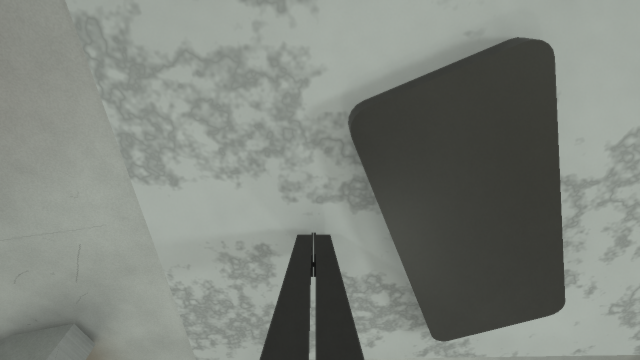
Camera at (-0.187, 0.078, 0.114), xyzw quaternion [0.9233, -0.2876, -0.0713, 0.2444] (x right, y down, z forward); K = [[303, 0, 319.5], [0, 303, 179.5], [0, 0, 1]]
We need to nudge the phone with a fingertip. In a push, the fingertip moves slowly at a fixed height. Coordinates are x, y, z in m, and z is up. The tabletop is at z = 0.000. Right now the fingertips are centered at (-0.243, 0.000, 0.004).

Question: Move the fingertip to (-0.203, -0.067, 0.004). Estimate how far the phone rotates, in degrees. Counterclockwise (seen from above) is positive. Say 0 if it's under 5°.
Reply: 19
